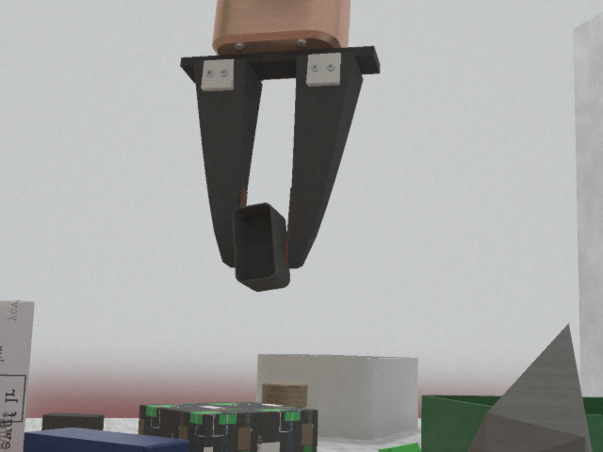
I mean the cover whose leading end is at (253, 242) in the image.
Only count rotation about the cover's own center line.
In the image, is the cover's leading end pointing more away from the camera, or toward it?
Toward
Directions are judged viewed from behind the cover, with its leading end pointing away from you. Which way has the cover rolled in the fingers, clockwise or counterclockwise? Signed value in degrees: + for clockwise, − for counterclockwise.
9
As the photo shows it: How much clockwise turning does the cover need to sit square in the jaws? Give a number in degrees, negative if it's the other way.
9
